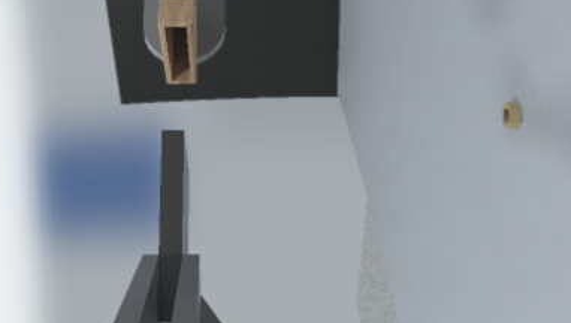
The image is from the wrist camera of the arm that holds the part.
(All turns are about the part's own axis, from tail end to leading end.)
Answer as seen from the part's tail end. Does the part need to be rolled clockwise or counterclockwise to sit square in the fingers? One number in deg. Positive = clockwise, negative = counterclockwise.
0
